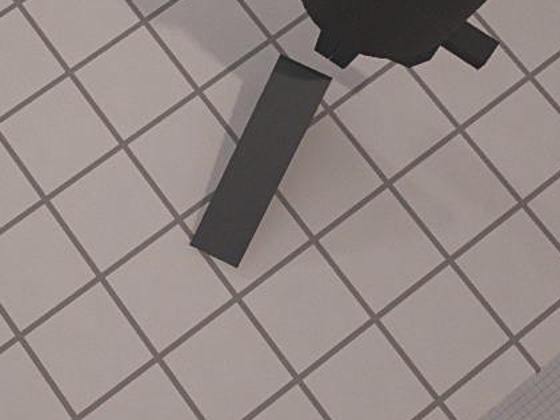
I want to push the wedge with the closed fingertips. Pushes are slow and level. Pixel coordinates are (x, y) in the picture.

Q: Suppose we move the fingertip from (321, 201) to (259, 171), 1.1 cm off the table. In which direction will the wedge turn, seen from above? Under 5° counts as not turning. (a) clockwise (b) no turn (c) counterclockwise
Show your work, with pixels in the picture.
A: In the picture, it goes mostly left.
The center of mass is at (267, 144).
The push's line passes below the center of mass.
Pushing left, below the center of mass, turns it clockwise.
Answer: a
